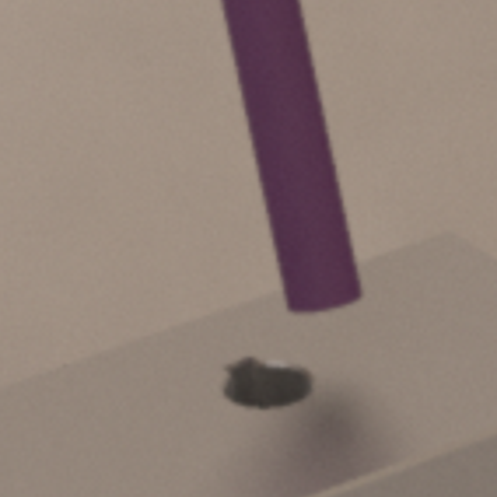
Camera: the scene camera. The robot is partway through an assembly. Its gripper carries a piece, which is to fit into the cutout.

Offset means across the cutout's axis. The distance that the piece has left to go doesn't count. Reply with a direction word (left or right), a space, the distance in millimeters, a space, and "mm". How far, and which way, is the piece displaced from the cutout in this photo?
right 7 mm

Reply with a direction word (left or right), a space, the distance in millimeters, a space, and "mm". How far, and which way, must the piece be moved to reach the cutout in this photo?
left 7 mm

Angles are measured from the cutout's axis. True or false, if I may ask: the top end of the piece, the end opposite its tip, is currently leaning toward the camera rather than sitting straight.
False

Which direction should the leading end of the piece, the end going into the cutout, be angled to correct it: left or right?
left

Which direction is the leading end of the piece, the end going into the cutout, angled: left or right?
right

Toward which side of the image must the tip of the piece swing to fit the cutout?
Left

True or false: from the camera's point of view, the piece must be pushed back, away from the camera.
False

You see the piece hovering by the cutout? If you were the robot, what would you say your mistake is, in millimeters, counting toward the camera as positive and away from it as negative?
-4 mm
